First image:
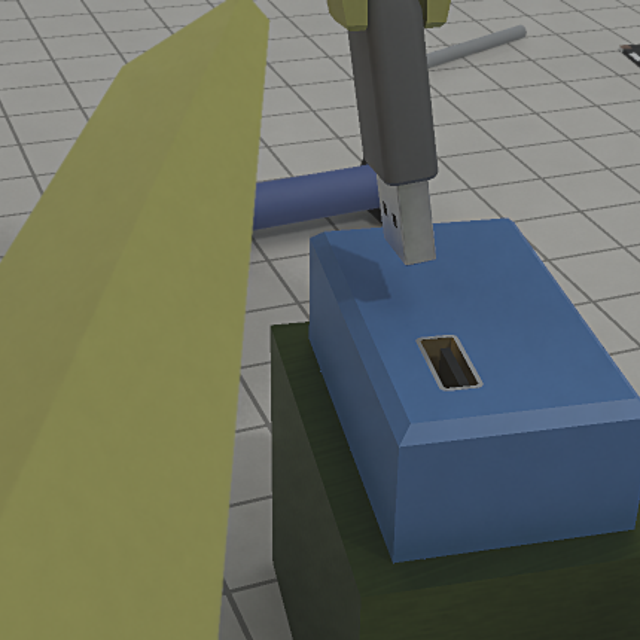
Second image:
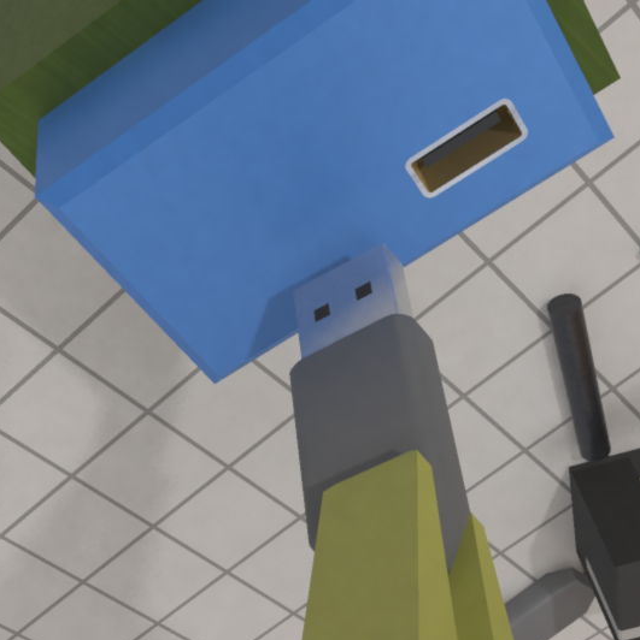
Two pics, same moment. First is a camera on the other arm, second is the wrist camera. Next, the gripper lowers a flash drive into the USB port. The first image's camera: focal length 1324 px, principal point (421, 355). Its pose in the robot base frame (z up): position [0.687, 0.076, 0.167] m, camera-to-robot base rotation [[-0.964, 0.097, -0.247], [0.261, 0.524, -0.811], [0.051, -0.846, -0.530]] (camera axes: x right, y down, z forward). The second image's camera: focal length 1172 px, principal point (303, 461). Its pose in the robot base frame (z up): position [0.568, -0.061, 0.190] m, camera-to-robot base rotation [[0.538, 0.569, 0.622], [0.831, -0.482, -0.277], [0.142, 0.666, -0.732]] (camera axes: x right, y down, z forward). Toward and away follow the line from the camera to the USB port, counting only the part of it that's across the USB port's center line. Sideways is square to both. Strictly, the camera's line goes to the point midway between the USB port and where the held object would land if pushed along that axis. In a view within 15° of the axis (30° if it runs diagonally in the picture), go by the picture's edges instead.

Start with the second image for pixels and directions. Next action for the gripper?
Tilt the flash drive's tail end 6° right and 8° to the near side, pivoting on its leading end. Shift the flash drive 17.6 mm right and 4.3 mm to the near side. Then guide it straight in.
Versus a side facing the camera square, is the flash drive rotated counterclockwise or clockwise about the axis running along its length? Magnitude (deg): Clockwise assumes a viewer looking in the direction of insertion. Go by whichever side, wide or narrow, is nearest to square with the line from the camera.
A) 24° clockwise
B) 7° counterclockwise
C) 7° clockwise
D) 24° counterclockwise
D
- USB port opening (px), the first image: (448, 362)
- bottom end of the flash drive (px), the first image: (409, 249)
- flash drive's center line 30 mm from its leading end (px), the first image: (385, 37)
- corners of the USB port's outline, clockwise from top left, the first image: (419, 340), (452, 337), (479, 385), (444, 388)
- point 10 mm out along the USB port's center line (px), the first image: (453, 296)
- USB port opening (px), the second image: (466, 149)
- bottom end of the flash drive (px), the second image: (347, 277)
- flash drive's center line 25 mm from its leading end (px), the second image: (376, 452)
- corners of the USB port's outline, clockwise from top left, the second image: (409, 164), (505, 102), (523, 134), (429, 194)
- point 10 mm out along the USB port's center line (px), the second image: (489, 193)
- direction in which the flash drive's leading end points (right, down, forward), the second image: [-0.09, -0.79, 0.61]
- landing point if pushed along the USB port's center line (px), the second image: (336, 241)
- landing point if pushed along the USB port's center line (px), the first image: (407, 296)
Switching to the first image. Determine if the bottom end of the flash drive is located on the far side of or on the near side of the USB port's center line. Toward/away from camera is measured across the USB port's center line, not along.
far side
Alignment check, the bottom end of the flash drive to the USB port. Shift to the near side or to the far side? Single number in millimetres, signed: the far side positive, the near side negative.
-16.9
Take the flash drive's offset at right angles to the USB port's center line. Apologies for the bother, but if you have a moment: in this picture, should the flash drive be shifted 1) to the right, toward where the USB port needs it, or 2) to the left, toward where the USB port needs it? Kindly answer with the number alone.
1
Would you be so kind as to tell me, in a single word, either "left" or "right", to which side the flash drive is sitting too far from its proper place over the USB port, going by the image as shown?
left
